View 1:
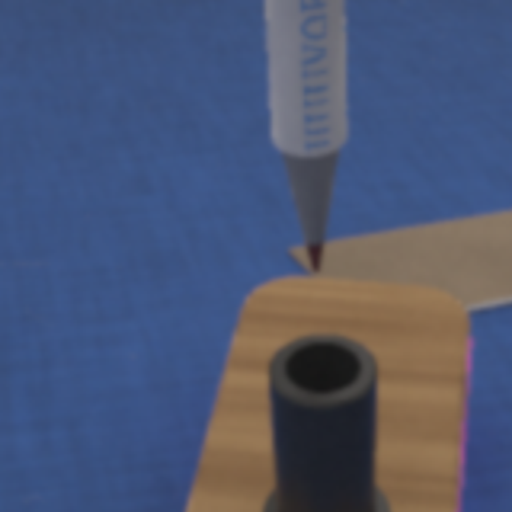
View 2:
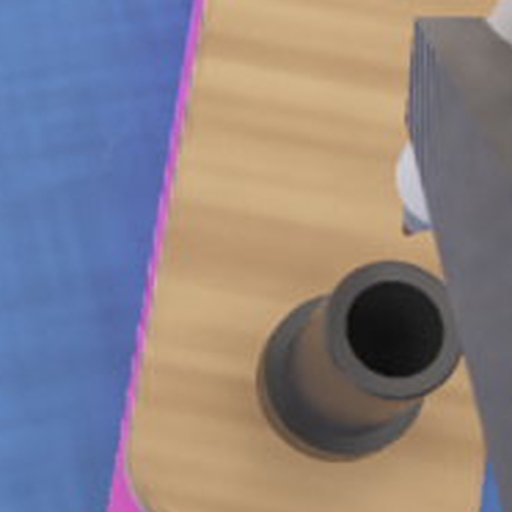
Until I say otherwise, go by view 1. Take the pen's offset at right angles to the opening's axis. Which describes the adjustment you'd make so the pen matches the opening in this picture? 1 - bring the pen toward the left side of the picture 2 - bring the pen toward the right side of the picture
2

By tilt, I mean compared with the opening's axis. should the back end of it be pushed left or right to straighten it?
right

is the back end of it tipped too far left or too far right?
left

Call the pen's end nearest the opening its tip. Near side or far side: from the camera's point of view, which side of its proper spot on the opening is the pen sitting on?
Far side
